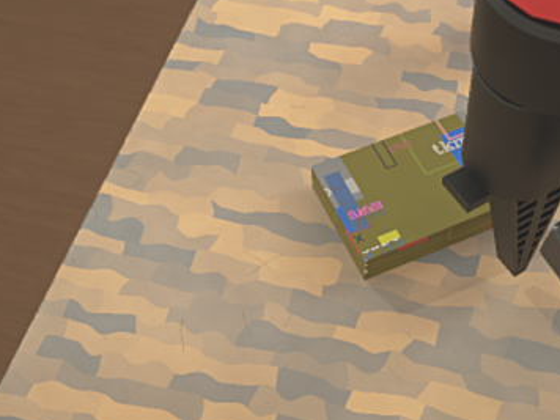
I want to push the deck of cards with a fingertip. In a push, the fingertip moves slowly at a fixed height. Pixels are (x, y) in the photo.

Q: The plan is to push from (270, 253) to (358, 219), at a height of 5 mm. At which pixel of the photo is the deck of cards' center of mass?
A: (416, 191)

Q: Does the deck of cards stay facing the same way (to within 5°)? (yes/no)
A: yes
